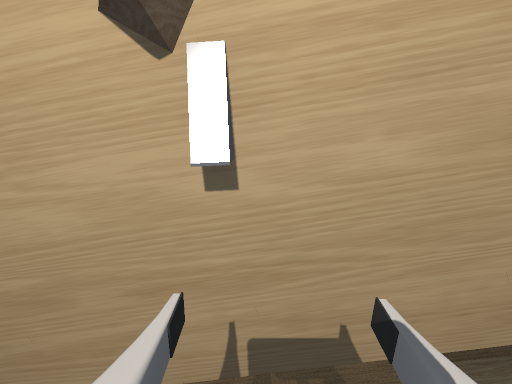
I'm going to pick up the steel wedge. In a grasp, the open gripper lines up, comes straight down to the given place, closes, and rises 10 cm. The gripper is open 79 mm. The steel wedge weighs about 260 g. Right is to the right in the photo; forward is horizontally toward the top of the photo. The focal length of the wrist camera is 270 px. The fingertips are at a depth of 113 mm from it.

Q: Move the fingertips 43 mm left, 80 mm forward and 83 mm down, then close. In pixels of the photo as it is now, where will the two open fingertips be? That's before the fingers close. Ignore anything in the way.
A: (140, 107) and (266, 110)

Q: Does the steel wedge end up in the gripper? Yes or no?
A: No

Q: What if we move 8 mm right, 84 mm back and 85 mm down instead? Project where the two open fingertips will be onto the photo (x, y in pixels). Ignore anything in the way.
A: (230, 319) and (327, 321)
